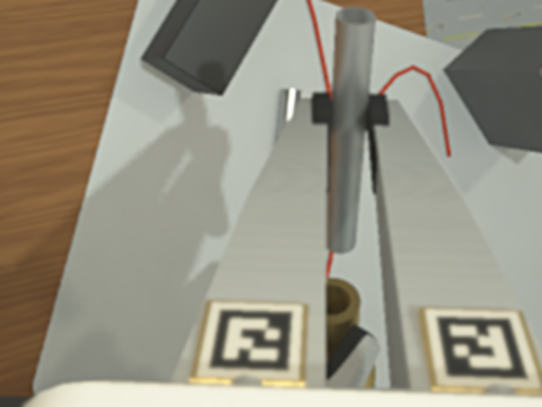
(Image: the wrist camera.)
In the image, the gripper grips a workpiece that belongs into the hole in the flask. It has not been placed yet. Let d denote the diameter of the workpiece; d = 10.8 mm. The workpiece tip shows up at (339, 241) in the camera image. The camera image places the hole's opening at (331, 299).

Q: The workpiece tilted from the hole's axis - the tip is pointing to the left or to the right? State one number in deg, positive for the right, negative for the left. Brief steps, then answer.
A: Tip at (339, 241)
50 mm back along its center line: (348, 116)
If it were straight, that would be at (342, 117)
The difference has a component of 5.9 px to the right
At about 3.45 px/mm, that's 5.9 / 3.45 = 1.7 mm
Its back end leans asin(1.7 / 50) = 2° that way, so its tip points to the left
=> -2
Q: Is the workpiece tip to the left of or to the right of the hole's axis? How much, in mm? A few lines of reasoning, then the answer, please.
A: Tip at (339, 241), hole at (331, 299)
Gap along the axis ≈ 24.2 mm
Pushed straight in, it lands at (338, 292)
Its miss has a component of 6.8 px to the right
Scale that way ≈ 2.91 px/mm
Offset = 6.8 / 2.91 = 2.3 mm
=> 2.3 mm right
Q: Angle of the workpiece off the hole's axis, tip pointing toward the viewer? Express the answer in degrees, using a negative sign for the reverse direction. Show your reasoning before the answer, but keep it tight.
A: If it were straight, the workpiece would be seen about 45° from end-on
It's seen about 46° from end-on
Its back end leans 46 - 45 = 1° away from the viewer, so its tip points toward the viewer
=> 1
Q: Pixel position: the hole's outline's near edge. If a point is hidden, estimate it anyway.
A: (331, 315)
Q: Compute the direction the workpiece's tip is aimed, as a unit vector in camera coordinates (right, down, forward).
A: [-0.03, 0.85, 0.52]
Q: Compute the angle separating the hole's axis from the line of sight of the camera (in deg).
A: 40
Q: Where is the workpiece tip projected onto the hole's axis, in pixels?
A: (332, 249)
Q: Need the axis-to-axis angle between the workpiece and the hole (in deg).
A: 2
